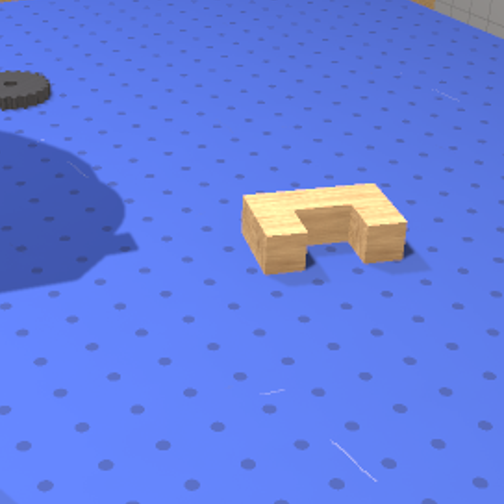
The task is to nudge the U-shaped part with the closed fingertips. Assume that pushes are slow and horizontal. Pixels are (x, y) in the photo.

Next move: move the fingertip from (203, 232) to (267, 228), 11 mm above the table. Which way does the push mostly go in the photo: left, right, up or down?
right

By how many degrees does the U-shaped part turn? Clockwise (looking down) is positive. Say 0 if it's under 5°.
0
